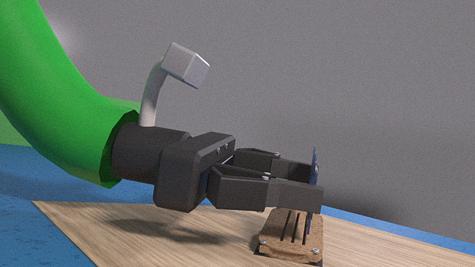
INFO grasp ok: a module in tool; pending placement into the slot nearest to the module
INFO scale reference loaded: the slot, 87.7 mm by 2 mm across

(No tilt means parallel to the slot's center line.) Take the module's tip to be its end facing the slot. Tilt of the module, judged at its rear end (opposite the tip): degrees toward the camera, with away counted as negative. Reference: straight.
6°

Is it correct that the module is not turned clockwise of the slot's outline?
Yes
